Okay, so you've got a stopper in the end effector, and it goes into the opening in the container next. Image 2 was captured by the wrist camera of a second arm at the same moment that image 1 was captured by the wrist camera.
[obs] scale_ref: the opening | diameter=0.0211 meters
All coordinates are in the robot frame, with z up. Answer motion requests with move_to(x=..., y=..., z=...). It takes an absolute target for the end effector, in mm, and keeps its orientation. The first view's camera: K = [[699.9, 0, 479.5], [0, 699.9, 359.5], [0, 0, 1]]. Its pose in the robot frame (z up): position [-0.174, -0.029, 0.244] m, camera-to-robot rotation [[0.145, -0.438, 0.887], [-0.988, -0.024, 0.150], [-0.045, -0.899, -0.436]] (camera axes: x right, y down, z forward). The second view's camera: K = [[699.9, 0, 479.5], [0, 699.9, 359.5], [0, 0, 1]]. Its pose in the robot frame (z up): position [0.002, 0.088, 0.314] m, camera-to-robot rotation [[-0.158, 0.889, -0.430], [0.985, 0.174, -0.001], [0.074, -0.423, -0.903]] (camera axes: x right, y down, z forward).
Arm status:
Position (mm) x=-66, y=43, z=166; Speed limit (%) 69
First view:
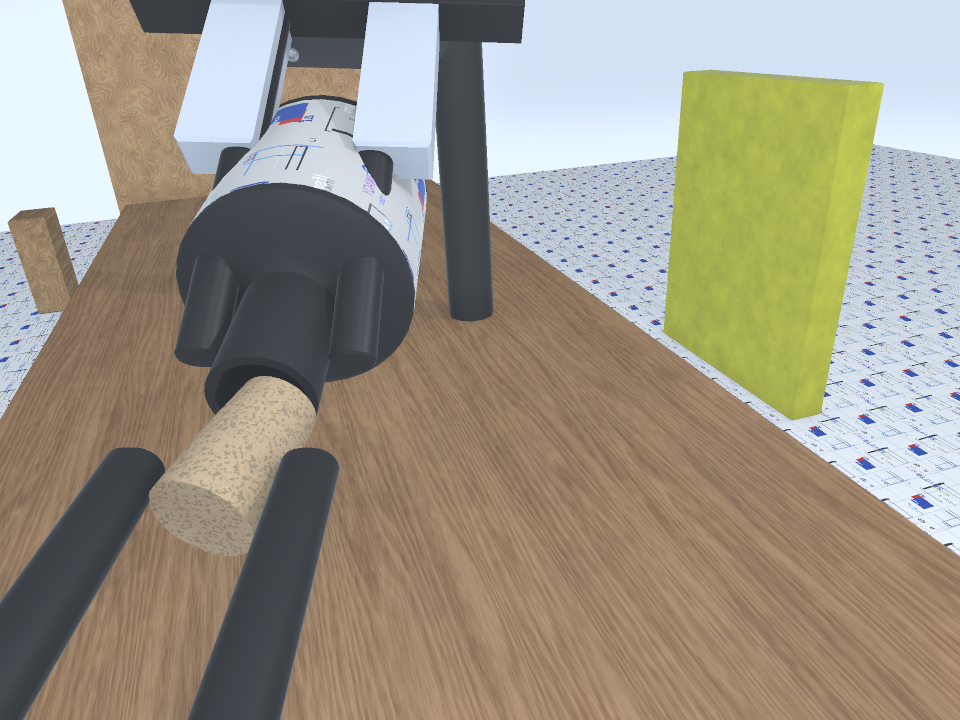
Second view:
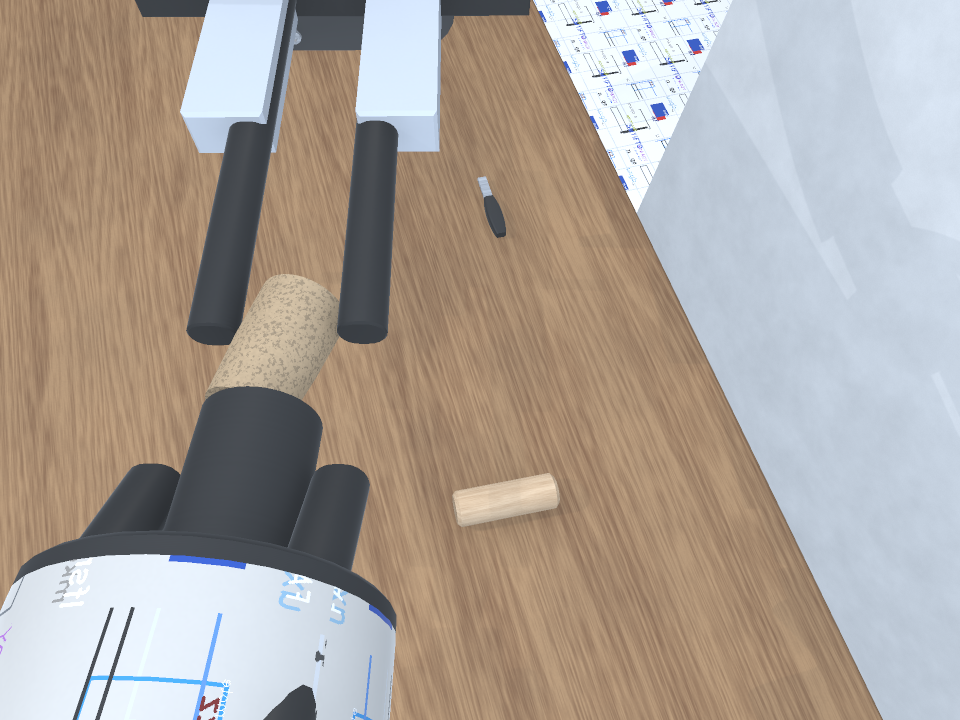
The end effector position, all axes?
x=-66, y=43, z=166
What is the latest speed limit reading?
69%
